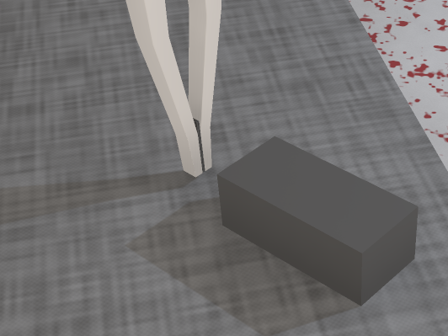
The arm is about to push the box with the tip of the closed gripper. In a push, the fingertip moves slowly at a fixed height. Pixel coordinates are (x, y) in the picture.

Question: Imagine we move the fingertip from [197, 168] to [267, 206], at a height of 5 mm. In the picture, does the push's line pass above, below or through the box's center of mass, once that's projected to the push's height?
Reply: Through it

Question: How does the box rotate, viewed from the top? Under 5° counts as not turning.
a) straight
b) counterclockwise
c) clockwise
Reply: a
